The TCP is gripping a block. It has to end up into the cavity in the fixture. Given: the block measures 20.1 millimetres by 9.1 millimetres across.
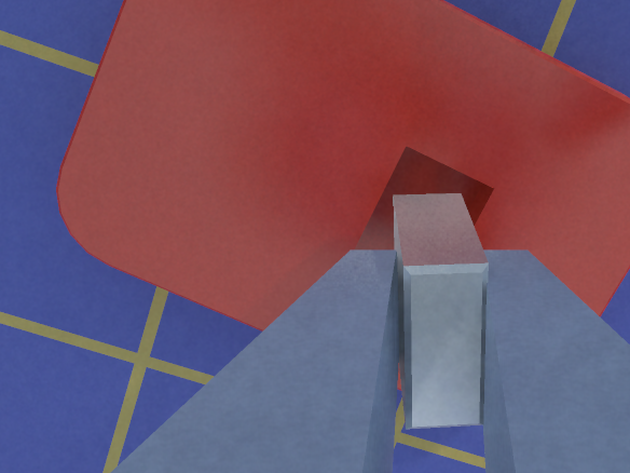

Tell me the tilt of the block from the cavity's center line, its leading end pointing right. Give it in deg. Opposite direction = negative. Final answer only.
-3
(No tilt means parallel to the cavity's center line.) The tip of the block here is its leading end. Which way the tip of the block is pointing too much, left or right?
It points too much to the left.
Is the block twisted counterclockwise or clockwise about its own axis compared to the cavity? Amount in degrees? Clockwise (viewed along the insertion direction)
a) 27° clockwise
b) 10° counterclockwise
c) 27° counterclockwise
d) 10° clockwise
c
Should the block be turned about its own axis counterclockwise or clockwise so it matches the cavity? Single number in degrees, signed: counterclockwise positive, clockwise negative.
-27
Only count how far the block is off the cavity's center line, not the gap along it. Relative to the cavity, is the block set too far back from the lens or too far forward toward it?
Too far back from the lens, 1.0 mm.
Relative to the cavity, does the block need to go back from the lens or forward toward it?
Forward toward the lens, 1.0 mm.
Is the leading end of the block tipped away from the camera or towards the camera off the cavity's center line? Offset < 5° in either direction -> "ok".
ok
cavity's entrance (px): [411, 242]
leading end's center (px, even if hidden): [426, 261]
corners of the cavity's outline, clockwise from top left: [406, 145], [494, 188], [416, 332], [331, 295]
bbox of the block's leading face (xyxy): [398, 196, 454, 323]
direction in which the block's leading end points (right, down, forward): [-0.10, -0.34, 0.94]
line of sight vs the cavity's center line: 20°
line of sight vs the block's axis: 23°
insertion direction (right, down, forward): [-0.04, -0.31, 0.95]
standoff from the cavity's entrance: 5.0 mm
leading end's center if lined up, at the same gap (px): [411, 255]
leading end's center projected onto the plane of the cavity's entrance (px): [426, 249]
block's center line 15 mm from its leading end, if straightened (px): [429, 305]
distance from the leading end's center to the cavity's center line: 2.3 mm
